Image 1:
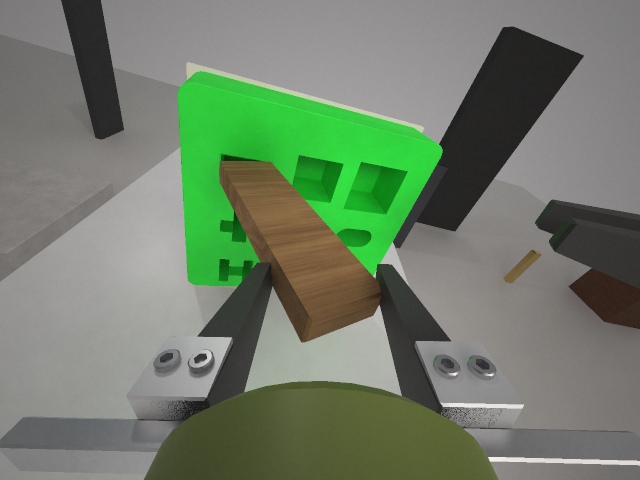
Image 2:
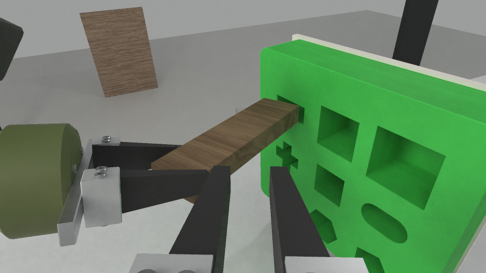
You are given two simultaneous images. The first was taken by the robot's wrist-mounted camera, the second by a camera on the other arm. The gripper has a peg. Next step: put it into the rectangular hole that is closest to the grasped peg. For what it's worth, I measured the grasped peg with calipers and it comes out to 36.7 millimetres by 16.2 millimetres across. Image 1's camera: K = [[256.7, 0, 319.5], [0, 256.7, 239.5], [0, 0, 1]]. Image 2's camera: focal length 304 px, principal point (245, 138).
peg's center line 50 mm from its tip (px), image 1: (269, 206)
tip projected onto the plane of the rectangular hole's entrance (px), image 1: (245, 165)
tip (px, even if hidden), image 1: (245, 171)
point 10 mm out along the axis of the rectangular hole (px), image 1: (246, 175)
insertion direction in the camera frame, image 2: [0.81, -0.34, 0.48]
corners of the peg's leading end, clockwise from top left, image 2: (266, 98), (298, 106), (297, 120), (266, 111)
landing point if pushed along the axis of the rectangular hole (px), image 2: (288, 106)
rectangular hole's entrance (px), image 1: (246, 169)
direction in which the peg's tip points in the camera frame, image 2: [0.60, -0.41, 0.69]
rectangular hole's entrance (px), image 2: (289, 109)

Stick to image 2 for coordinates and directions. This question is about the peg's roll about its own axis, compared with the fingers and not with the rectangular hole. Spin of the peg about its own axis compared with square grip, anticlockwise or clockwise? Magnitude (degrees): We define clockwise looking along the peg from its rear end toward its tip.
clockwise, 14°

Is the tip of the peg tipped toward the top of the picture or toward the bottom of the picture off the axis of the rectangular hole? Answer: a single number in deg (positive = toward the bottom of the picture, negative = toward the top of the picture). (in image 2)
-8

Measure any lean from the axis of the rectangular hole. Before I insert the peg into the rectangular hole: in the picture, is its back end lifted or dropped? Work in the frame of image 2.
Dropped

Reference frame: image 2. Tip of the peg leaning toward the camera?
No

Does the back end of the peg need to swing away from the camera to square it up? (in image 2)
Yes
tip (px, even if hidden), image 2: (281, 109)

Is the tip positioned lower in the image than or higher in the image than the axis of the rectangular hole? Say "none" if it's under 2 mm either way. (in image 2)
higher
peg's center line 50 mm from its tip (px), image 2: (250, 130)
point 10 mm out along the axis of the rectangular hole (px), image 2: (281, 112)
